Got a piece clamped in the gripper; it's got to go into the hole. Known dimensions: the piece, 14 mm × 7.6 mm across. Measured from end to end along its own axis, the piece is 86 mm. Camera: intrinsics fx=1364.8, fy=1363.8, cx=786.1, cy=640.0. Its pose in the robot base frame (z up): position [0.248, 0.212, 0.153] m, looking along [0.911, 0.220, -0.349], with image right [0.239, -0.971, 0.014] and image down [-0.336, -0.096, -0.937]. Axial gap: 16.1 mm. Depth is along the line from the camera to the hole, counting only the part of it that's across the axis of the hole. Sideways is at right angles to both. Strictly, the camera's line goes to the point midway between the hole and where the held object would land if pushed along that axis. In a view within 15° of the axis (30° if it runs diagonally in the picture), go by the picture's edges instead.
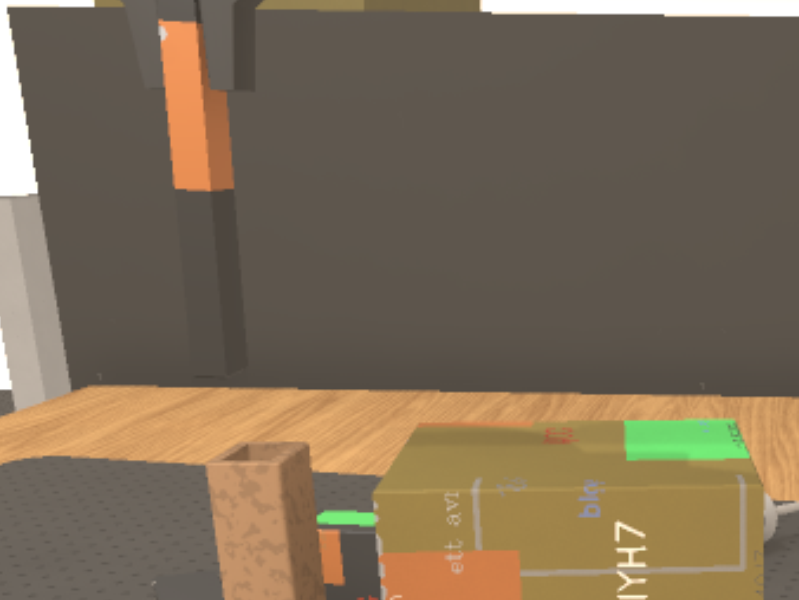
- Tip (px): (221, 373)

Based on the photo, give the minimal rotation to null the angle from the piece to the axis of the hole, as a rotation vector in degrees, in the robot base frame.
[-2, -1, 0]
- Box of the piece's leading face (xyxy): [196, 368, 245, 378]
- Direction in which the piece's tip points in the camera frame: [-0.06, 0.94, 0.35]
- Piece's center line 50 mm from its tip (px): (200, 141)
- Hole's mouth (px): (258, 452)
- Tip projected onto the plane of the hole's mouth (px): (230, 442)

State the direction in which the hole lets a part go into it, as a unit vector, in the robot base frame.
[0.00, 0.00, -1.00]

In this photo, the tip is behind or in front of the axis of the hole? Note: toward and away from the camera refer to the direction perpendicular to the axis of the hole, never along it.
Behind
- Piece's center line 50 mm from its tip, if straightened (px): (190, 141)

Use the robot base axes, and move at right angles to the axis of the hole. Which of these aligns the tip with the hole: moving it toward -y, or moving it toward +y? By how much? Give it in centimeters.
-y, 1.20 cm

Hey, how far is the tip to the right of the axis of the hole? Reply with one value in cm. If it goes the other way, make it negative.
-0.59

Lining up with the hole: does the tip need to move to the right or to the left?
Right

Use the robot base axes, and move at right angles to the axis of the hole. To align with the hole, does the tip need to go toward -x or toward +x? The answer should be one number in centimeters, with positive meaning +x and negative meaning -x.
-0.66

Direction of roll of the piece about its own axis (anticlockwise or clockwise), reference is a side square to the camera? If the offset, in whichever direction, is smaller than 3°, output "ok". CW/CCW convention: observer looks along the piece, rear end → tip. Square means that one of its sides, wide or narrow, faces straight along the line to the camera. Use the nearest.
Clockwise
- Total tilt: 2°
